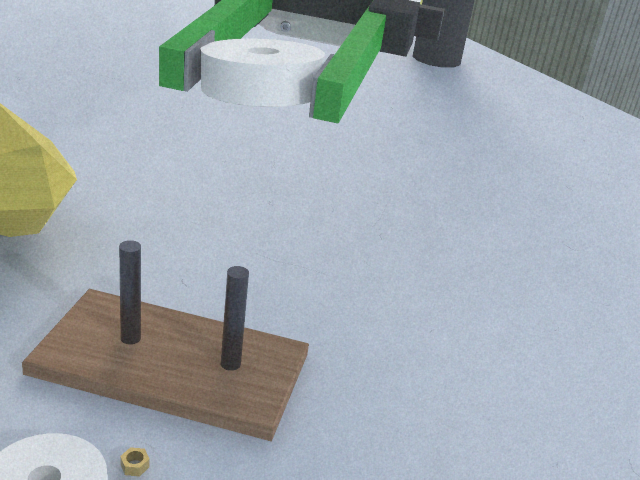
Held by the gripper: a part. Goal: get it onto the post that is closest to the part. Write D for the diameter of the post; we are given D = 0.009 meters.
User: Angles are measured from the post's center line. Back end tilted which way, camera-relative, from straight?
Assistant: Away from the camera.
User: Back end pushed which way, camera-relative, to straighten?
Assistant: Toward the camera.
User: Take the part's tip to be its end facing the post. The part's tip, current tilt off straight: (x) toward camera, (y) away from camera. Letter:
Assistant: x
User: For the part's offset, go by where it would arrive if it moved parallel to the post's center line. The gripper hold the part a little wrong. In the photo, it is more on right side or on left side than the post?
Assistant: Right side
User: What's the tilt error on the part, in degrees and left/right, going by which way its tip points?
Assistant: 4° right
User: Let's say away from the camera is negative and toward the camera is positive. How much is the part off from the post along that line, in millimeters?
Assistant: +5.3 mm
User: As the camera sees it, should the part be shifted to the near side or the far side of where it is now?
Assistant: the far side
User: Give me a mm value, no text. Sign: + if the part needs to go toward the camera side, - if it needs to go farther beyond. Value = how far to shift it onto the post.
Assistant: -5.3
